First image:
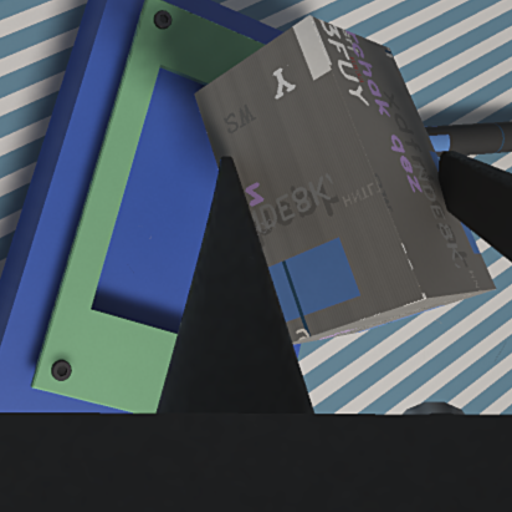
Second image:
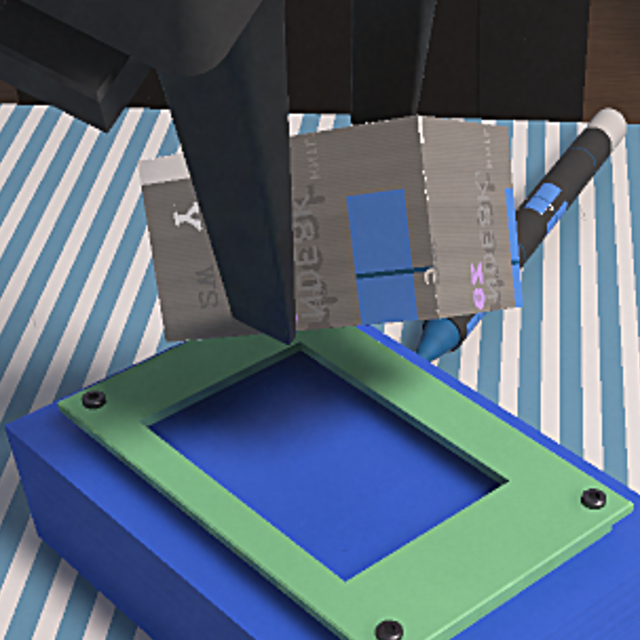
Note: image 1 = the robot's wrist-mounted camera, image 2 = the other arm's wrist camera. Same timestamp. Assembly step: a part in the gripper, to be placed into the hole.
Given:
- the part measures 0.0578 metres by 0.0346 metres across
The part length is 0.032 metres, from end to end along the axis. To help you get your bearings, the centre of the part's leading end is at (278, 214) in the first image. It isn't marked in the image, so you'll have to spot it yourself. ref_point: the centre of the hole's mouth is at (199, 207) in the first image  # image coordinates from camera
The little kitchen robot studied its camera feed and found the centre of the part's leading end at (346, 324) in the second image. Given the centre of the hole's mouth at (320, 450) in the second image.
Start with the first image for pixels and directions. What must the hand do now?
Swing the part's tail end 18° down in the image and 27° toward the camera, pivoting on its leading end. Twist it 22° clockwise, as seen from its tail end. Move the part 3.5 mm up in the image and 7.7 mm toward the camera. Then slide it straight in.
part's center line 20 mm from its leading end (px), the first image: (352, 178)
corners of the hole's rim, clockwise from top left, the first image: (160, 64), (295, 118), (238, 351), (90, 309)
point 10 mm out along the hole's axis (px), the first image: (216, 205)
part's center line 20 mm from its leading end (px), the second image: (332, 213)
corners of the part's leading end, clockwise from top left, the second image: (165, 342), (271, 329), (523, 306), (439, 318)
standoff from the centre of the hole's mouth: 25.5 mm
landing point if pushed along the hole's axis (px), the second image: (354, 433)
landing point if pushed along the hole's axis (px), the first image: (227, 218)
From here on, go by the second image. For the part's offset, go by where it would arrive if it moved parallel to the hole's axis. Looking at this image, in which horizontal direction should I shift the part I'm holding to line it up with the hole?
To the left.
